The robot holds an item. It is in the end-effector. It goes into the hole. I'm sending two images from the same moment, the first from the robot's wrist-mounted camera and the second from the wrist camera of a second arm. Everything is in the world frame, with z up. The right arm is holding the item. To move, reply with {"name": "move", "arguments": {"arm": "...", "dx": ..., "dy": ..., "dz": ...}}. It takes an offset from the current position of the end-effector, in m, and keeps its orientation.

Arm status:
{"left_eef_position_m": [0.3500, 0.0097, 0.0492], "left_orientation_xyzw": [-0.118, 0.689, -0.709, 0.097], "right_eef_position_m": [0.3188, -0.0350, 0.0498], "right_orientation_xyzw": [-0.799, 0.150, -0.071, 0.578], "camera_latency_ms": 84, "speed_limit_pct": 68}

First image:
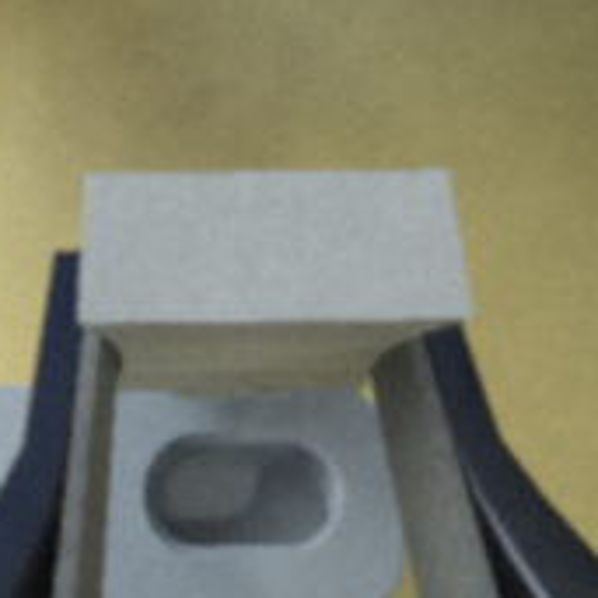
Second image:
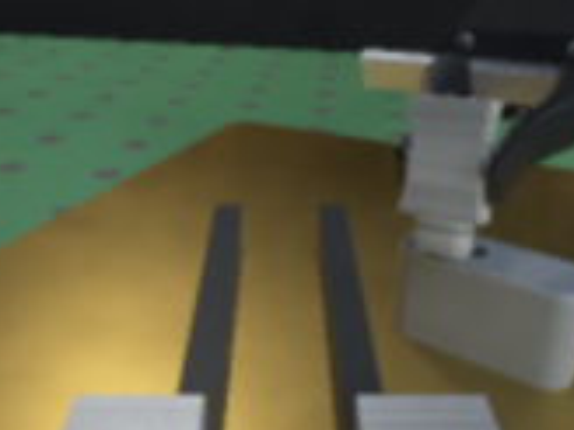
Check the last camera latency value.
84 ms
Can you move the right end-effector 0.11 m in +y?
{"name": "move", "arguments": {"arm": "right", "dx": 0.0000, "dy": 0.1100, "dz": 0.0000}}
